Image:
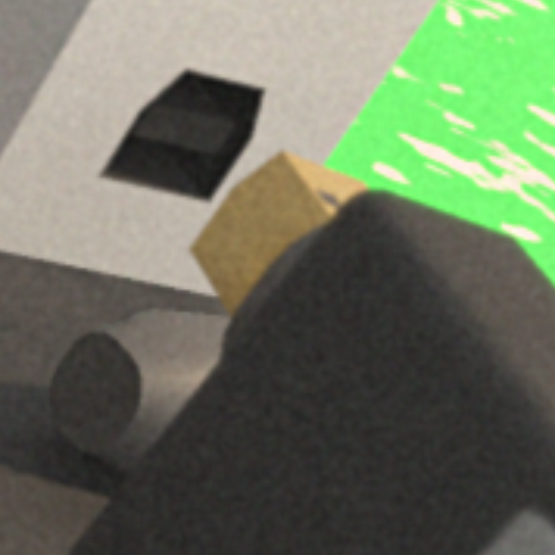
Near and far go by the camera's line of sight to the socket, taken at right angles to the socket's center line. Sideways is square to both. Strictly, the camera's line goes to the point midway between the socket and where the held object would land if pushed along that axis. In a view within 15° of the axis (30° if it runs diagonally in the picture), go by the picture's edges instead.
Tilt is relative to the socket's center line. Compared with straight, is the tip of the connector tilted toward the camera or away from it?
The tip is tilted 10.4° away from the camera.
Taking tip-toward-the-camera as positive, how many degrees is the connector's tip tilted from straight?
-10.4 degrees
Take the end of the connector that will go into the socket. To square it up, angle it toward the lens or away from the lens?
Toward the lens
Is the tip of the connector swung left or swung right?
It's swung right.
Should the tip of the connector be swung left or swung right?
It should be swung left.
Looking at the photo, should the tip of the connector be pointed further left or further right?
It should be pointed further left.
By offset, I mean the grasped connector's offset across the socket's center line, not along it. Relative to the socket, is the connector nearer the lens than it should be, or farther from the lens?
Farther
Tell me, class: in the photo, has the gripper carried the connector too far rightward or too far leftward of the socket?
It has carried it too far rightward.
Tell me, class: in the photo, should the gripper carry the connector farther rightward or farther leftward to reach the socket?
It should carry it farther leftward.
